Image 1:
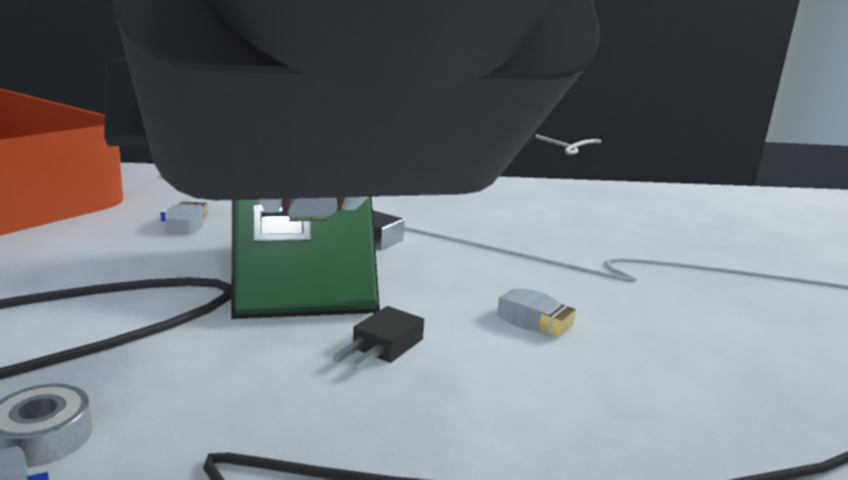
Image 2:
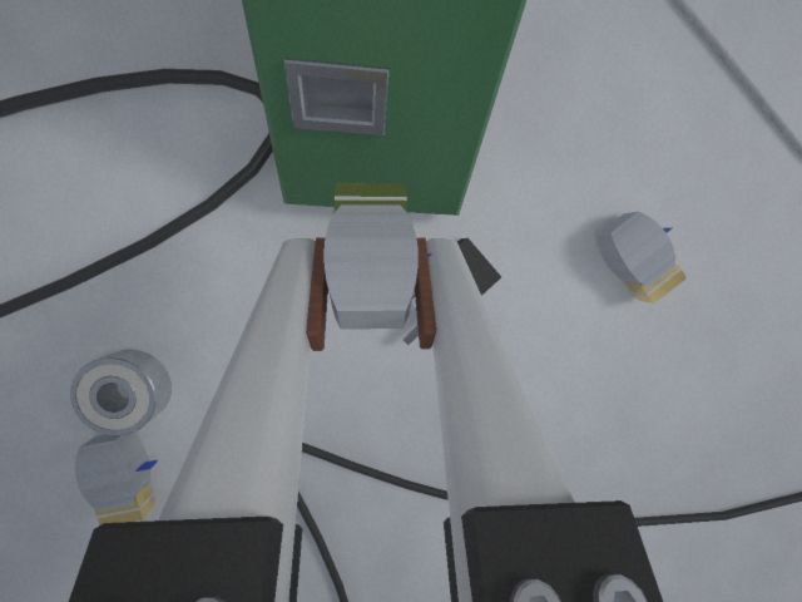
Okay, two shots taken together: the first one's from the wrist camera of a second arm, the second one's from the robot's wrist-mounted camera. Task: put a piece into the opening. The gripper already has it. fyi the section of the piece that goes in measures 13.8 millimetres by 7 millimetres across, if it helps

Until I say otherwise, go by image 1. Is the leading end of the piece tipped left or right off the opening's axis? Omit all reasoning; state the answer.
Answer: Left
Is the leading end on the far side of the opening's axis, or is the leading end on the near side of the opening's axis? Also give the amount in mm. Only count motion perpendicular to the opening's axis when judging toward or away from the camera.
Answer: 5.1 mm to the near side
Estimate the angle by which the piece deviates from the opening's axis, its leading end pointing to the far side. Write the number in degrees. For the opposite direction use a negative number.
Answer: 4
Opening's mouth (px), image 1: [282, 222]
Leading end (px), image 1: [307, 212]
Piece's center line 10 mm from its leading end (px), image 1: [309, 203]
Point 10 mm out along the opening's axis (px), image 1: [282, 212]
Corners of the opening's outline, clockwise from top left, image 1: [261, 211], [301, 211], [302, 232], [261, 232]
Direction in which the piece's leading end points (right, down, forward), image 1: [-0.25, 0.29, 0.92]
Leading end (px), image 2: [370, 195]
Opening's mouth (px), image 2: [338, 102]
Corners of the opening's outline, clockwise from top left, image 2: [300, 78], [373, 84], [371, 123], [305, 117]
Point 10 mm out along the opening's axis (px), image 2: [334, 127]
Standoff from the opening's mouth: 23.8 mm
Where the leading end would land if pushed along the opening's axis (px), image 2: [374, 129]
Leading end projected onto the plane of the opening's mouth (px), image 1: [304, 235]
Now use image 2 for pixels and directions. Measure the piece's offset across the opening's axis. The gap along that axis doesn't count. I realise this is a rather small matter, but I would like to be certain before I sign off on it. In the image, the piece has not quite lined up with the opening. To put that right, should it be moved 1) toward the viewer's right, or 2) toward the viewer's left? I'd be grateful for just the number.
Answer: 2
